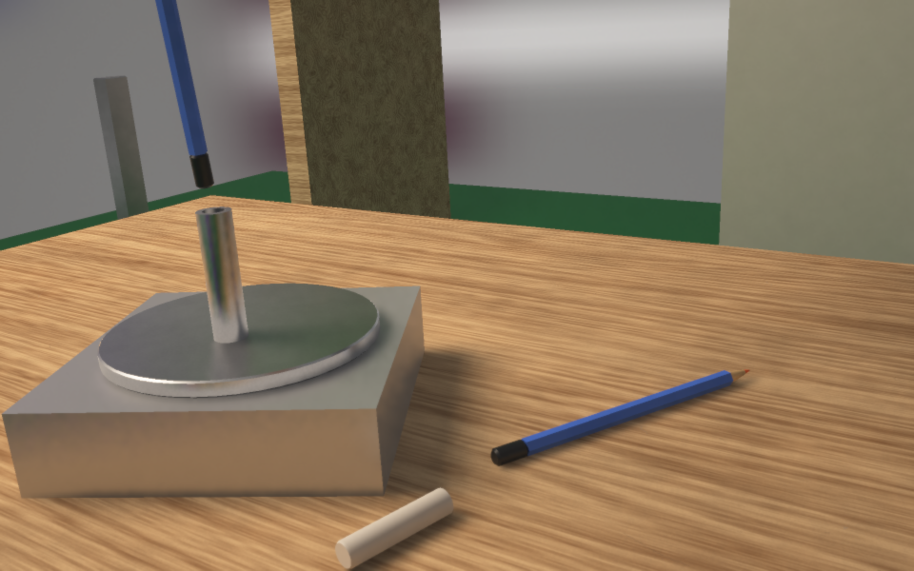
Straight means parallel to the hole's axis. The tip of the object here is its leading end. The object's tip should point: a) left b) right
a
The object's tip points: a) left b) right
b
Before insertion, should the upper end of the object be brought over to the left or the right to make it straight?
right
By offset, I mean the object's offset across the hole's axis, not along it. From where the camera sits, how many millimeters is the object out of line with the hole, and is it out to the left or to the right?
2 mm, to the left
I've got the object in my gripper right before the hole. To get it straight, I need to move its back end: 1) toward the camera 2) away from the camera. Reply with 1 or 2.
2
